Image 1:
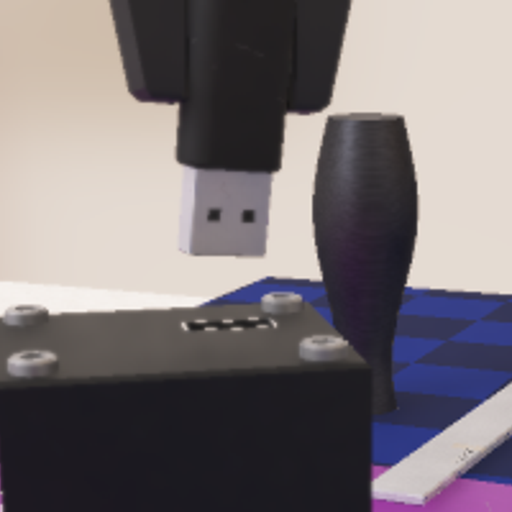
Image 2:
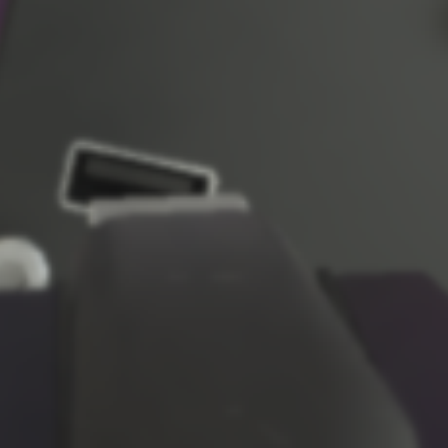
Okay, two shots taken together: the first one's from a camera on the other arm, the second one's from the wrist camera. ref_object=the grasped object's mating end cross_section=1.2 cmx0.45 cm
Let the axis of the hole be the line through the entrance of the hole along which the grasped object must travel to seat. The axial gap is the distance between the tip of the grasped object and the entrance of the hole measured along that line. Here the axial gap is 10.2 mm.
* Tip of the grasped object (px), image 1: (221, 253)
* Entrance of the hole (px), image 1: (229, 324)
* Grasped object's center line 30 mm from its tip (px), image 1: (239, 31)
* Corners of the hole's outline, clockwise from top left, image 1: (183, 323), (268, 319), (274, 326), (188, 330)
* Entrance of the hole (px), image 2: (138, 188)
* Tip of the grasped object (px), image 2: (167, 225)
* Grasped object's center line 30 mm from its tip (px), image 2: (212, 368)
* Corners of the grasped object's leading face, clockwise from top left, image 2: (91, 200), (241, 193), (244, 250), (94, 257)
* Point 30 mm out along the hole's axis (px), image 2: (218, 307)
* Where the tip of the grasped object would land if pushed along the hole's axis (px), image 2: (145, 193)
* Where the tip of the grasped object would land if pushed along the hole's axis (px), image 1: (223, 324)

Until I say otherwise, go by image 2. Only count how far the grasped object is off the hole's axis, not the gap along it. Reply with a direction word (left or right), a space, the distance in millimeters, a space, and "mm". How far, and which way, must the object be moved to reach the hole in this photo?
left 1 mm

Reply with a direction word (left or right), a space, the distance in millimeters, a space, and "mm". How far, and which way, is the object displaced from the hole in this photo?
right 1 mm

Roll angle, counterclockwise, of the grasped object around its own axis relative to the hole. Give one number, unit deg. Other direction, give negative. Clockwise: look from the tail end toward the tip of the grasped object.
16

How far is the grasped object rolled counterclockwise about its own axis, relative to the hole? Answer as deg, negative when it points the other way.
16

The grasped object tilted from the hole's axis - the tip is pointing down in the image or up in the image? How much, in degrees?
Down, 1 degree

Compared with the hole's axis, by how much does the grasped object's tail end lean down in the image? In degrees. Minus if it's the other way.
-1
